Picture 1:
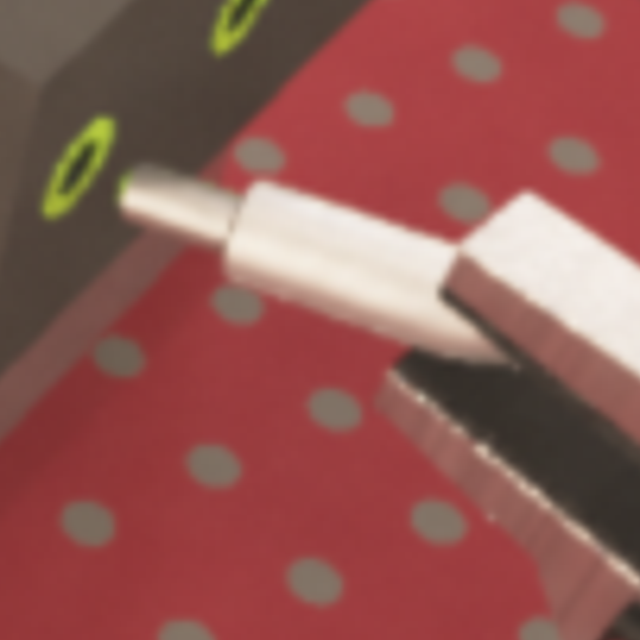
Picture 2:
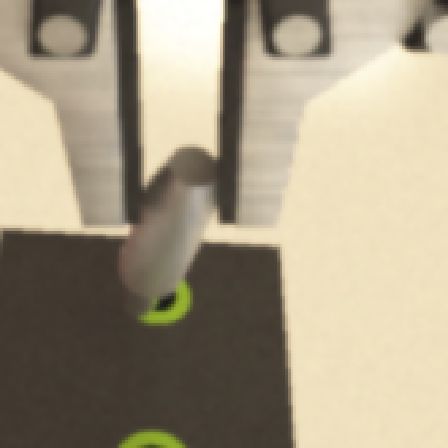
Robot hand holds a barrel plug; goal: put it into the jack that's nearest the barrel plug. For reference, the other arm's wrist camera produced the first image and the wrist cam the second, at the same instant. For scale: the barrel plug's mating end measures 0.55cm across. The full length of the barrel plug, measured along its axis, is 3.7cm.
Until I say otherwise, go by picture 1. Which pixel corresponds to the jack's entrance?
(78, 167)
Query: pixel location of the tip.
(126, 187)
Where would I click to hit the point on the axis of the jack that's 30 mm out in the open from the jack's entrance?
(381, 351)
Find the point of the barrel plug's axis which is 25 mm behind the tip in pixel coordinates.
(403, 285)
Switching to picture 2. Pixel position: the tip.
(136, 302)
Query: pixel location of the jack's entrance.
(157, 295)
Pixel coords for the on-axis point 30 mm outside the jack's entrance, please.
(175, 159)
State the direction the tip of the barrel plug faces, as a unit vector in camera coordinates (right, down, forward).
[-0.22, 0.52, 0.83]
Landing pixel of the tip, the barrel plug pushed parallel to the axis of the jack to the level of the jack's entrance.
(134, 315)
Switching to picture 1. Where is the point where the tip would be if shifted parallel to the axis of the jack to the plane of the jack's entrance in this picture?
(95, 168)
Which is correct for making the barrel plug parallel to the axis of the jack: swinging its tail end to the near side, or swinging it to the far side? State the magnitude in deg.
near side, 1°
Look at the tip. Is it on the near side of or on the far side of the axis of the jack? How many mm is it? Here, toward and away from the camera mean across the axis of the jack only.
far side, 4.9 mm
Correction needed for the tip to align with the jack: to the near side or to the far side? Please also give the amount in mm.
near side, 4.9 mm
